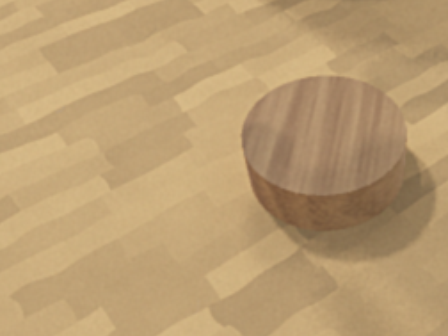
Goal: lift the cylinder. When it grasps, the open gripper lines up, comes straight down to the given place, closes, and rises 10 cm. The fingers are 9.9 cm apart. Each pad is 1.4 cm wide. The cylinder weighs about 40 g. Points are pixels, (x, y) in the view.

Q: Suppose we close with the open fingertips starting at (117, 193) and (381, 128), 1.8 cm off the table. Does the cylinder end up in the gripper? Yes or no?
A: No
